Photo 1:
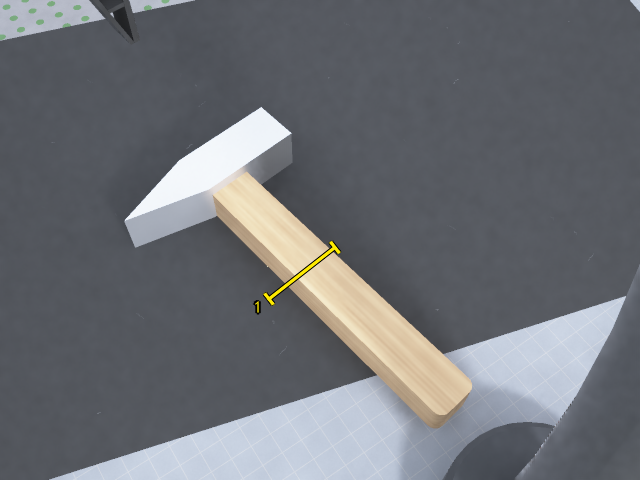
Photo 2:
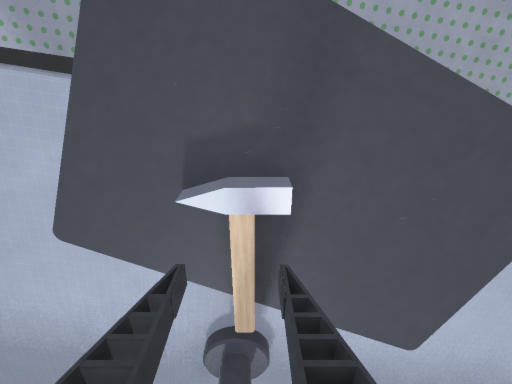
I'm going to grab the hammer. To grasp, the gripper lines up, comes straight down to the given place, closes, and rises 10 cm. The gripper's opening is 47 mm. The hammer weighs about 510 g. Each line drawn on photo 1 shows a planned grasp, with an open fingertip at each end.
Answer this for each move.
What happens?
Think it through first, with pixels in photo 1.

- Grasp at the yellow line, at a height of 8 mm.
Open fingertips: (268, 298) and (334, 247)
Way in: clear.
The fingers overlap it by 12 mm from their tips.
Width at the pads: 24 mm
Once gripped, the pads press on it head-on.
Weight: about 510 g
Center of mass: (231, 183), 69 mm horizontally from the middle of where it's gripped
That's more twist than the pads can resist.
Answer: It swings in the fingers, since they grip too far from its center of mass.
